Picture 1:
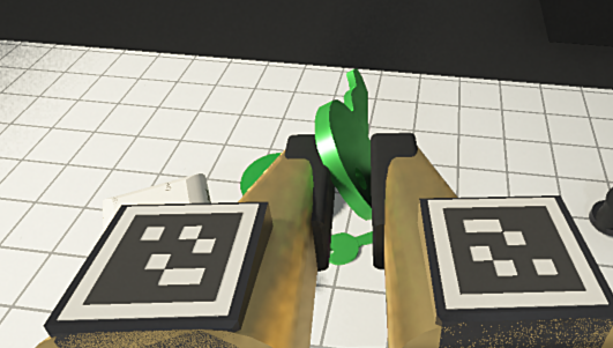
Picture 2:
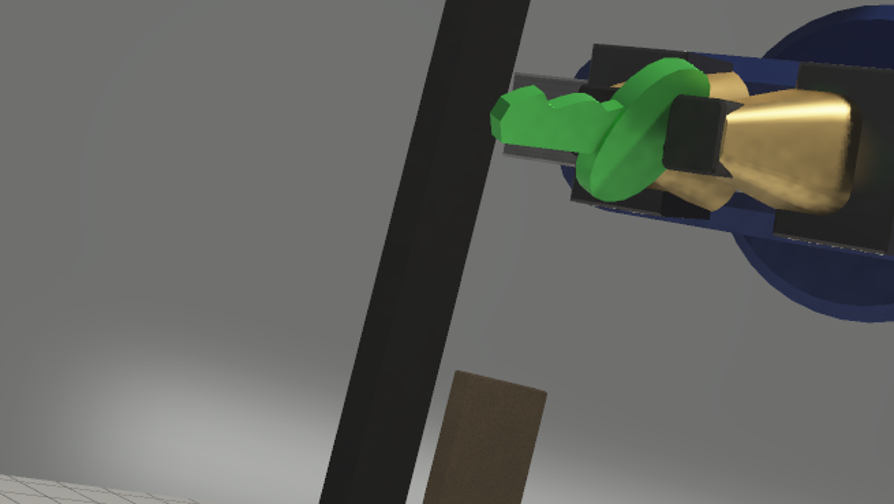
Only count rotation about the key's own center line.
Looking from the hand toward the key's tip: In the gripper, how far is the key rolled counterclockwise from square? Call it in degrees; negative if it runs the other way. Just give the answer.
27.5
